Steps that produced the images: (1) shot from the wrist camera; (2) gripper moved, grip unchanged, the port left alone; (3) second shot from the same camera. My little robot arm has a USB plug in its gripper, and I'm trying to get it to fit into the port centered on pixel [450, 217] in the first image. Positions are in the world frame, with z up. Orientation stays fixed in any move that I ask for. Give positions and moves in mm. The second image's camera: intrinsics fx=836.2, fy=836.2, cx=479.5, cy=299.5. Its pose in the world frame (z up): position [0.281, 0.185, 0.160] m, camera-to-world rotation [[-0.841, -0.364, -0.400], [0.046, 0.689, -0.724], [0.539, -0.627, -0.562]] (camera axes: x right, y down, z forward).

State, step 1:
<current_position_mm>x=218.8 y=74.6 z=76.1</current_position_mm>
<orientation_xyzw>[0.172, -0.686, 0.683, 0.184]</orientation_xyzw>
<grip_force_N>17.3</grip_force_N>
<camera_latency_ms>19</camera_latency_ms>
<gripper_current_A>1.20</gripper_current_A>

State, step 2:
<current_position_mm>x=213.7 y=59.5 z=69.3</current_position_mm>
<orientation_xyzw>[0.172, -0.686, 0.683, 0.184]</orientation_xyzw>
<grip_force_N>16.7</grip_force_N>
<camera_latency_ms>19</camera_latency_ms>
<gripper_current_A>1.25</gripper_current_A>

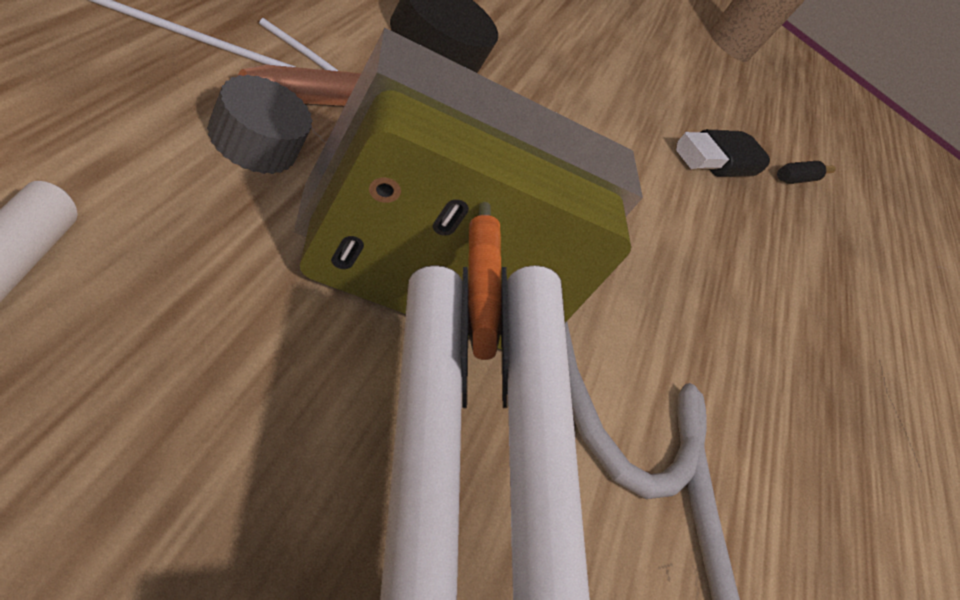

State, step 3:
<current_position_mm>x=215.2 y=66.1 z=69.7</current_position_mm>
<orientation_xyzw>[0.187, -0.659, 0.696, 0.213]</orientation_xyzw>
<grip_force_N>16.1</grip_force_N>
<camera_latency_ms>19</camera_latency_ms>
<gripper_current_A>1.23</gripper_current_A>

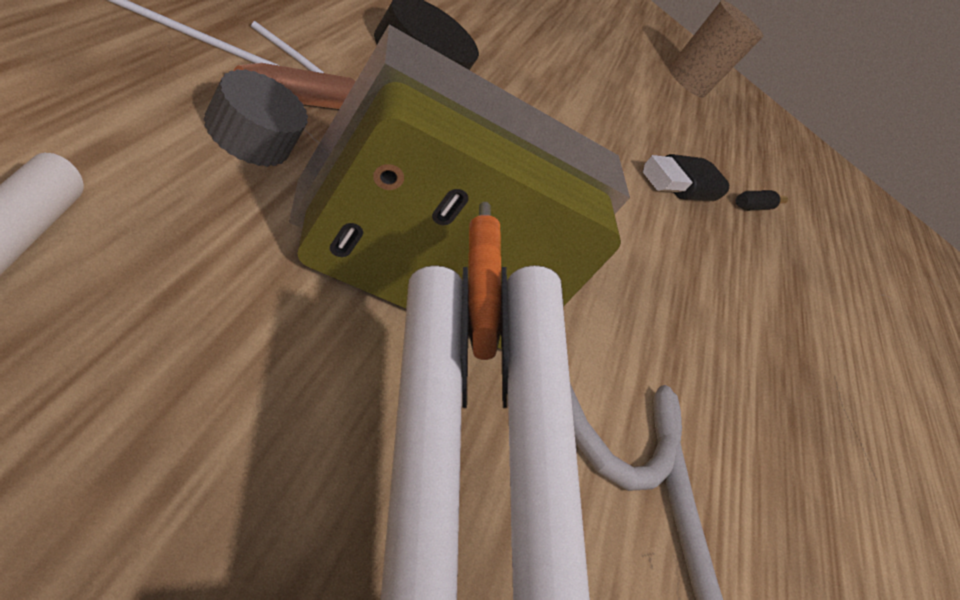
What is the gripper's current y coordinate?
66.1 mm

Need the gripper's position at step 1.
x=218.8 y=74.6 z=76.1

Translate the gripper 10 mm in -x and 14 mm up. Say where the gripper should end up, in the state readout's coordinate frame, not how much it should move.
x=205.2 y=66.1 z=83.7
